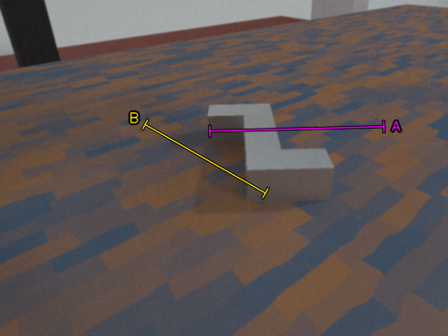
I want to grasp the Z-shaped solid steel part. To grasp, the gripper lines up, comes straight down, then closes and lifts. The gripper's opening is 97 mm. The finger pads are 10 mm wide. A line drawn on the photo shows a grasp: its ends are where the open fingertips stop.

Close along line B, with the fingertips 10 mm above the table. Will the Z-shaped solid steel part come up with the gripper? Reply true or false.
false
